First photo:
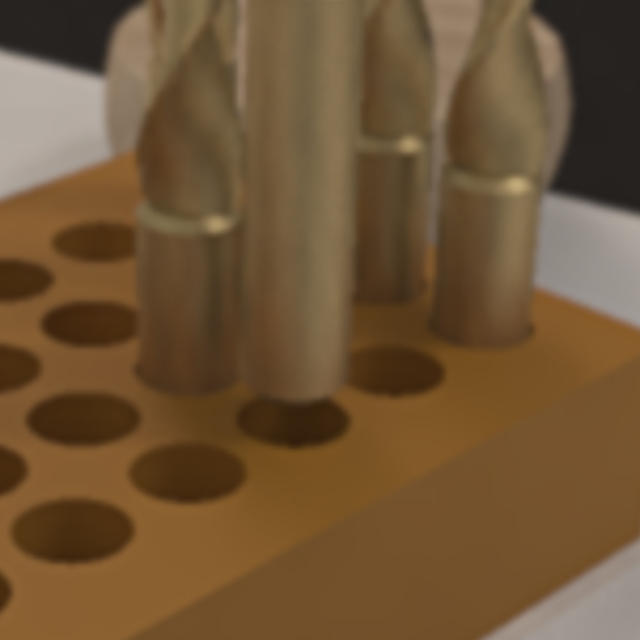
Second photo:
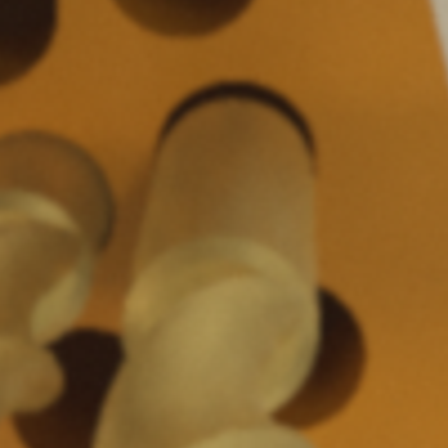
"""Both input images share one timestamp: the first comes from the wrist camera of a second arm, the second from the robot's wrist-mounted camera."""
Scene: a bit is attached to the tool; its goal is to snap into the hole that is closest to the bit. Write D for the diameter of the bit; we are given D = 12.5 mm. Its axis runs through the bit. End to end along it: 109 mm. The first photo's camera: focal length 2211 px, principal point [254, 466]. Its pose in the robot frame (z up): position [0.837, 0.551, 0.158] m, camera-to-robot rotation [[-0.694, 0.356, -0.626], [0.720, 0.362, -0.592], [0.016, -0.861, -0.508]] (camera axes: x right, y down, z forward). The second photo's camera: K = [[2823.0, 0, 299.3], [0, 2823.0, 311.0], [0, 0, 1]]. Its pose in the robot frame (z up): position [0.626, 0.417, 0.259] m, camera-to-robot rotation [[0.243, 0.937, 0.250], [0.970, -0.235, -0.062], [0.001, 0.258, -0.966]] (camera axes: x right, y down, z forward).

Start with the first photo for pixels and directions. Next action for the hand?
It's lined up and straight, so push it straight in.
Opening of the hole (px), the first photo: [293, 419]
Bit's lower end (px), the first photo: [294, 383]
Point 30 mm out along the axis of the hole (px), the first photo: [300, 179]
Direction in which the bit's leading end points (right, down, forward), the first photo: [-0.02, 0.86, 0.51]
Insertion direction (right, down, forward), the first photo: [-0.02, 0.86, 0.51]
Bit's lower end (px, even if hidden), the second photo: [234, 173]
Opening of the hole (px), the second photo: [235, 160]
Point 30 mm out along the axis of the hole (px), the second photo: [226, 246]
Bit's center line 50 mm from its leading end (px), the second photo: [219, 339]
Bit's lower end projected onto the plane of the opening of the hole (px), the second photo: [235, 160]
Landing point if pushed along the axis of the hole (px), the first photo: [293, 419]
